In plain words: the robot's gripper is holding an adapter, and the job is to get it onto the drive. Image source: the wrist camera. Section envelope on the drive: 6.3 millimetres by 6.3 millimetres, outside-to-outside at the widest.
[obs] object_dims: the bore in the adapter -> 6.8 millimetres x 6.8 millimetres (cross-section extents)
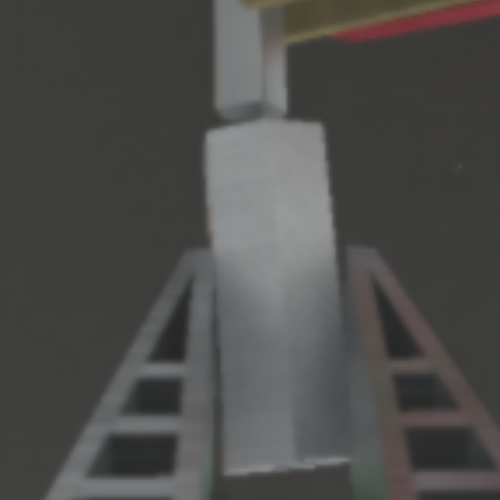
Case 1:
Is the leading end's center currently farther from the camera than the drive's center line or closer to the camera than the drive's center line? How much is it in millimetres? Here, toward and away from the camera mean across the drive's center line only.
Closer, 2 mm
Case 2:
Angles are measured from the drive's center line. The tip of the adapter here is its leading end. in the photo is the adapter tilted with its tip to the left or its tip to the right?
left
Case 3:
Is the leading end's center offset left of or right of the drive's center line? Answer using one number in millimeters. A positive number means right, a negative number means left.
+1
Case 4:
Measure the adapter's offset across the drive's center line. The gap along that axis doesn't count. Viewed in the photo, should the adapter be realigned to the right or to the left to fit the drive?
Left
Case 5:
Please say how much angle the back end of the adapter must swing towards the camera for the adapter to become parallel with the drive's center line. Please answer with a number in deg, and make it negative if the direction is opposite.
0
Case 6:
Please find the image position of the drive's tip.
(251, 122)
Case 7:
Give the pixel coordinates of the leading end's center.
(262, 135)
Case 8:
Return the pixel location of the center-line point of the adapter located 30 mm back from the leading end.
(285, 424)
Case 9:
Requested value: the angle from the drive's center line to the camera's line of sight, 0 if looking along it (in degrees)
74 deg
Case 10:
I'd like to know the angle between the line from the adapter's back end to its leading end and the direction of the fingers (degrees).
51 deg
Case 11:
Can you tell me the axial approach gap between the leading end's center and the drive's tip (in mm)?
2 mm
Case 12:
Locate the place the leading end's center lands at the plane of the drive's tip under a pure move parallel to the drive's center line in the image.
(261, 117)
